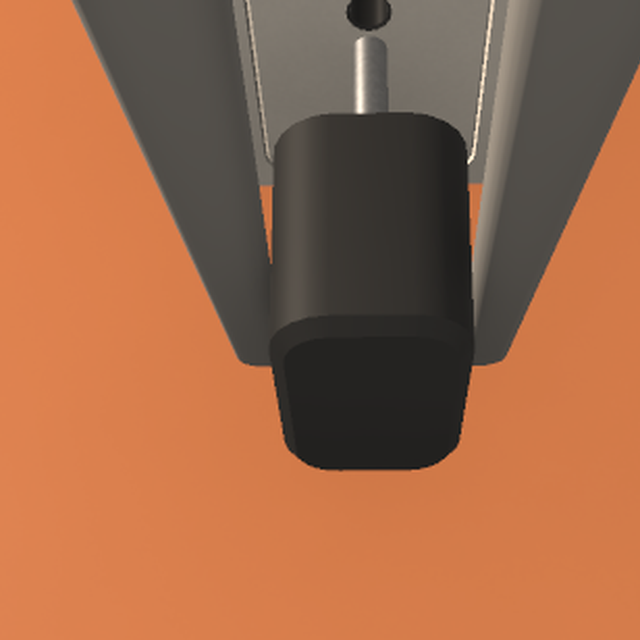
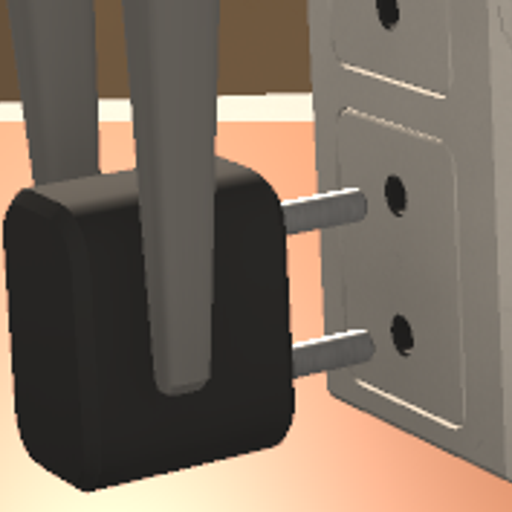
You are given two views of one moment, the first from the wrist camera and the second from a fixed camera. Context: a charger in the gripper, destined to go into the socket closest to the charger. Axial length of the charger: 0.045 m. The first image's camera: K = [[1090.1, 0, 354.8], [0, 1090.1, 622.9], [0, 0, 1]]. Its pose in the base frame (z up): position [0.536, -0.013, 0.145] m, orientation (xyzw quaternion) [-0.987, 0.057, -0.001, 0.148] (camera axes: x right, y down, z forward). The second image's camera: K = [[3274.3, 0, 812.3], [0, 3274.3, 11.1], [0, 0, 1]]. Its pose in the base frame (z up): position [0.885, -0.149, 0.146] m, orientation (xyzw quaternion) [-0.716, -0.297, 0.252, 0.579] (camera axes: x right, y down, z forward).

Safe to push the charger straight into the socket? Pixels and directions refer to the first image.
Yes. It's lined up and straight, so push it straight in.

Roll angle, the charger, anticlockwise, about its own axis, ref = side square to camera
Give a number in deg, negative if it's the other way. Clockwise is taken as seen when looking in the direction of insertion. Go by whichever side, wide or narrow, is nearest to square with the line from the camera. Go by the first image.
-0.1
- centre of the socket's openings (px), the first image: (369, 71)
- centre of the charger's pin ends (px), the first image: (369, 104)
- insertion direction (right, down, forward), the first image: [0.00, -0.96, 0.29]
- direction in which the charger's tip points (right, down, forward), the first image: [0.00, -0.96, 0.29]
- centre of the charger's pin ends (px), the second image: (364, 274)
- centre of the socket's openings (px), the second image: (399, 266)
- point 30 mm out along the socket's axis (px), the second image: (191, 309)
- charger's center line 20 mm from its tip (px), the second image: (226, 303)
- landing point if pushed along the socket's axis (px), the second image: (399, 267)
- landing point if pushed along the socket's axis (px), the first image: (369, 72)
